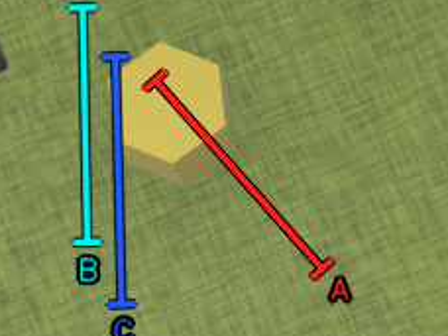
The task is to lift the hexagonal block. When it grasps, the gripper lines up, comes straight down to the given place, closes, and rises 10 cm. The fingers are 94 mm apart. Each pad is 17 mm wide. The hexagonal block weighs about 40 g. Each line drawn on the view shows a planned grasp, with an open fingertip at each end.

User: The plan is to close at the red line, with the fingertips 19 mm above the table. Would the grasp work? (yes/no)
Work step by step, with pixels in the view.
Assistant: Open fingertips: [155, 80] and [322, 268]
Way in: a finger hits the hexagonal block at [168, 51].
Answer: no
